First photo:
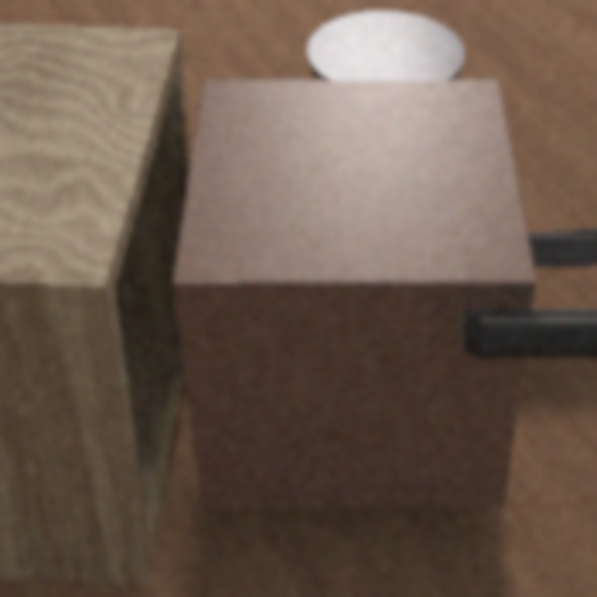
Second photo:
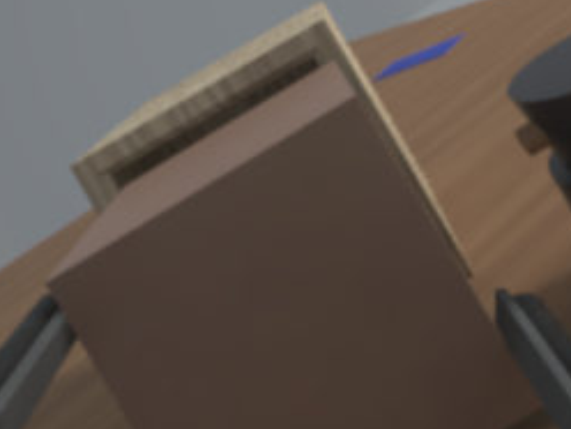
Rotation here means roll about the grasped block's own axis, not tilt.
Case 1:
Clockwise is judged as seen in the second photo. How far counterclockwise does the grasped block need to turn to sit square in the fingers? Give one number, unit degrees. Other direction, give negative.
-31.2
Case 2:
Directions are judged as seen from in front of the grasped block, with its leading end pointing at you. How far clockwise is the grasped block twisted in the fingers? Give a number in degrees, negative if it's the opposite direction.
31.2
